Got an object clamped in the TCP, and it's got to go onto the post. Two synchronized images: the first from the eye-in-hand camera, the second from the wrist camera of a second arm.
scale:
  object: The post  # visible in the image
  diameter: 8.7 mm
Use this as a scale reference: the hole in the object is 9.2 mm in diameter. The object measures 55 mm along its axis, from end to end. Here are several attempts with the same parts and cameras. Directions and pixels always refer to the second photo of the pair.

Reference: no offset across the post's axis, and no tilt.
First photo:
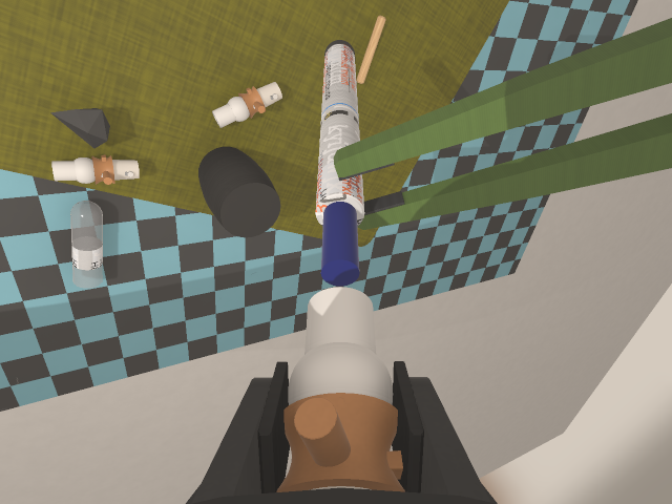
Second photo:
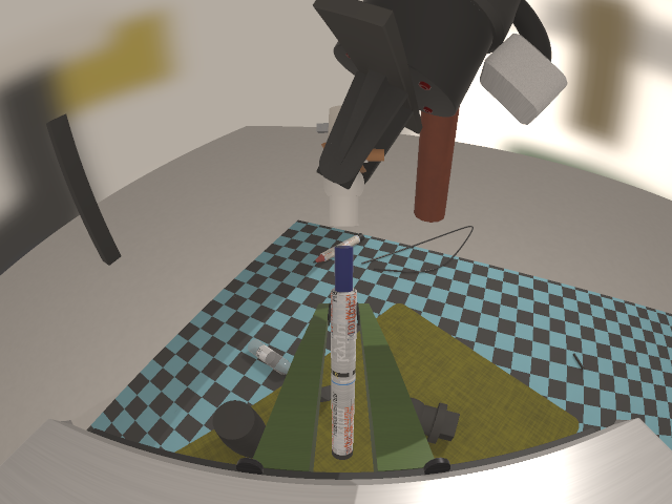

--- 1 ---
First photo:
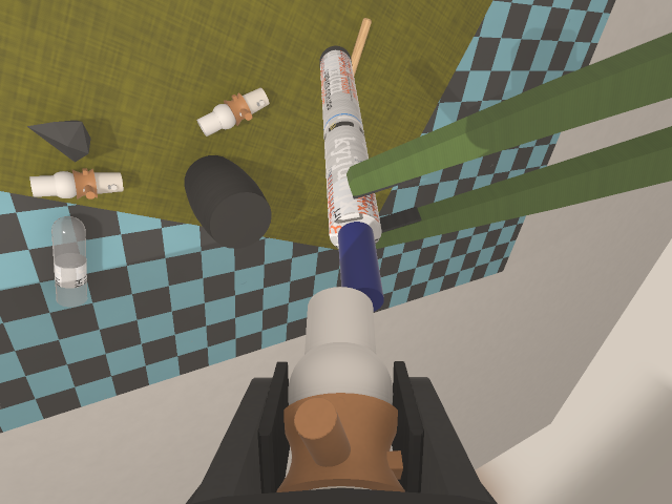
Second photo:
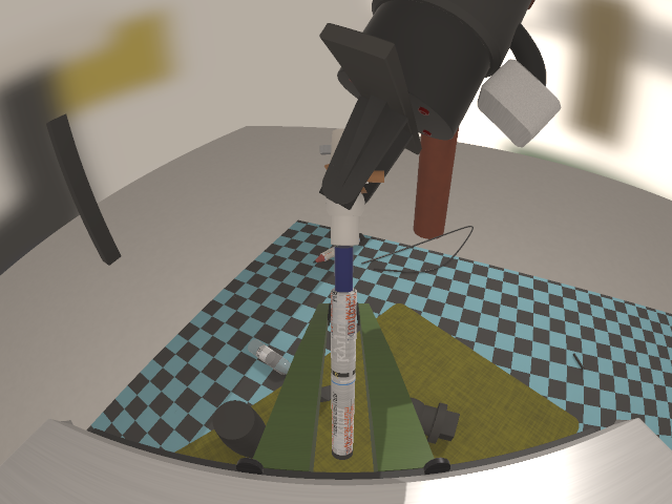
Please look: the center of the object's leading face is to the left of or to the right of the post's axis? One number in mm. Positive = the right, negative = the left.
0.4

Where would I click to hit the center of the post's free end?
(343, 246)

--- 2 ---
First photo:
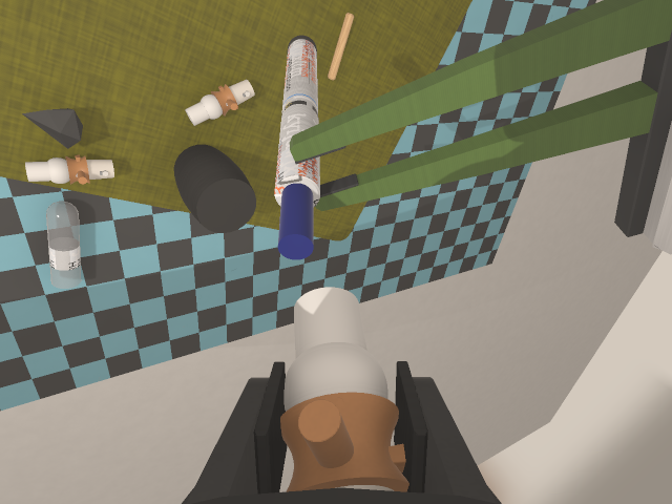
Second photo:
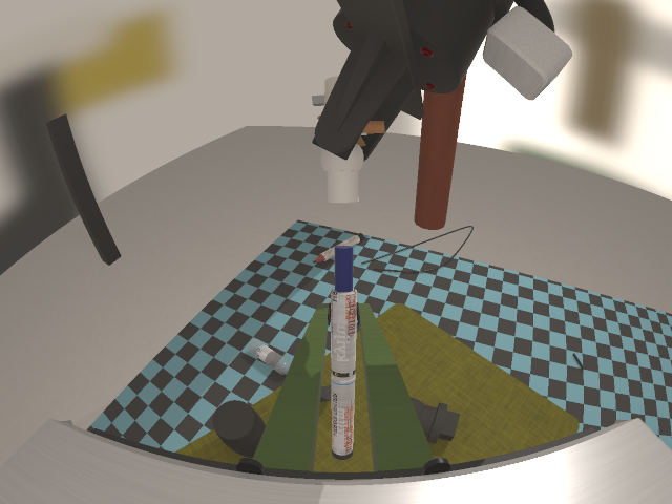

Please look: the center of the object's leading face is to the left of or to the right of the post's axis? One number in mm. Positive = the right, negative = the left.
-0.3

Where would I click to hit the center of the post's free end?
(343, 246)
